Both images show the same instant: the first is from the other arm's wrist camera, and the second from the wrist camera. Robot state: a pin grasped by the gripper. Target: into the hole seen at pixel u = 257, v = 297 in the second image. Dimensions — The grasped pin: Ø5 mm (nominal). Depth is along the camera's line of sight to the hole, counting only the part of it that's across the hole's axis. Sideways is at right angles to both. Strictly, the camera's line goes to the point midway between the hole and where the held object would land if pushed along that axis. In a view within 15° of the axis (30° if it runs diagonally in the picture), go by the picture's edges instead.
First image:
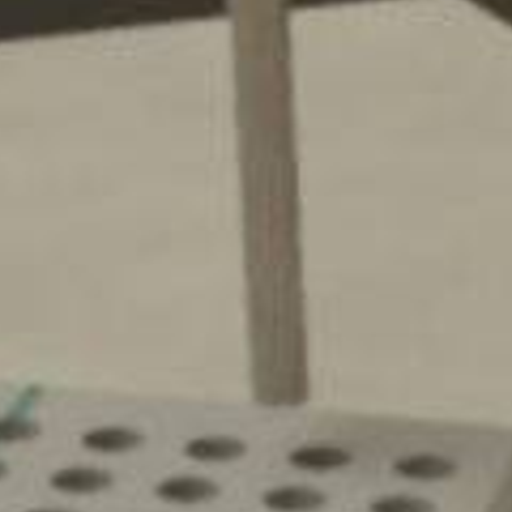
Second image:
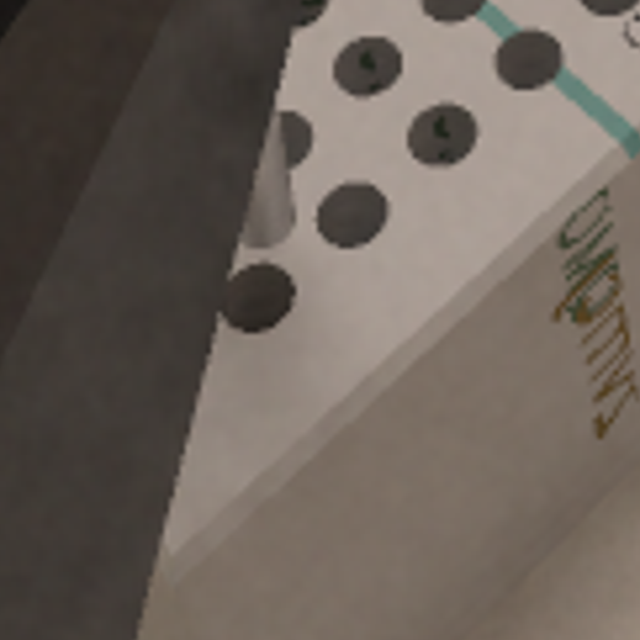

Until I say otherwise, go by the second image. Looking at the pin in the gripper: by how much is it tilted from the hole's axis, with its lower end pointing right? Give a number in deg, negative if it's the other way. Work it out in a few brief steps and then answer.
Lower end at [263, 219]
10 mm back along its center line: [249, 151]
If it were straight, that would be at [240, 152]
The difference has a component of 9.0 px right
At about 14.33 px/mm, that's 9.0 / 14.33 = 0.6 mm
Its top leans asin(0.6 / 10) = 3° that way, so its lower end points left
=> -3
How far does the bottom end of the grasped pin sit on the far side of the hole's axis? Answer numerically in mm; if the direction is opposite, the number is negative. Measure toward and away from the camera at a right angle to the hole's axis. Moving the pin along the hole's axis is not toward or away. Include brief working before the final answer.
The second image: lower end at [263, 219], hole at [257, 297]
The first image: lower end at [280, 399], hole at [320, 458]
Let g be the gap along the axis, d the offset away from the second image's camera, and s the offset to the right in the second image
s ≈ 2.2 mm
In the second image it looks 5.2 mm out along the axis: 0.48 g + 0.87 d - 0.01 s = 5.2
In the first image it looks 5.1 mm out along the axis: 0.92 g - 0.31 d + 0.22 s = 5.1
Solving: g = 5.9 mm, d = 2.7 mm
=> +2.7
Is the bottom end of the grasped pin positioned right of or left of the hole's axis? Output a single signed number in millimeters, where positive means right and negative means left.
+2.2
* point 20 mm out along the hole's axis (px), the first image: [318, 238]
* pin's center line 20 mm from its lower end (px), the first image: [268, 171]
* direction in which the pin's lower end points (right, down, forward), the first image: [0.01, 0.91, 0.42]
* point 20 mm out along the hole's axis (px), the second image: [210, 166]
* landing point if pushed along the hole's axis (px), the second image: [275, 255]
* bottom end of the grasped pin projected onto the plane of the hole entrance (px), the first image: [281, 462]
